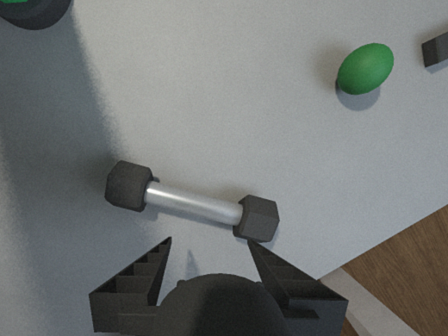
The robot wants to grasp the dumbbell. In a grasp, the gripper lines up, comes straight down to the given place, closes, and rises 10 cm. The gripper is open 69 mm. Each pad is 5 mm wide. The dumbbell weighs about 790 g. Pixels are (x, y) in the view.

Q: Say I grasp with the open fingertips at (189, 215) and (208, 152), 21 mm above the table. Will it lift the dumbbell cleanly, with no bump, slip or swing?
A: Yes
